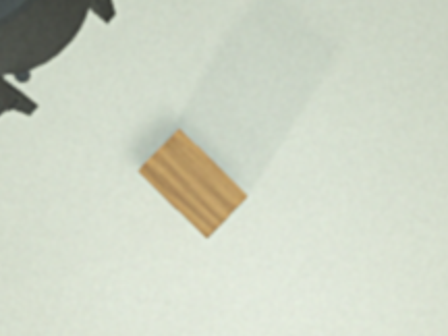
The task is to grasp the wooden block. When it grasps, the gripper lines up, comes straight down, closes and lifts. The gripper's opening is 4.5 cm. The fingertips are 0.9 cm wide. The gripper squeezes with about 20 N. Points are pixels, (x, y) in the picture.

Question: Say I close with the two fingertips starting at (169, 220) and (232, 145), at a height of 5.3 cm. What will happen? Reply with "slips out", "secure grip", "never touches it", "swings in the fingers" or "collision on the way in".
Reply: never touches it
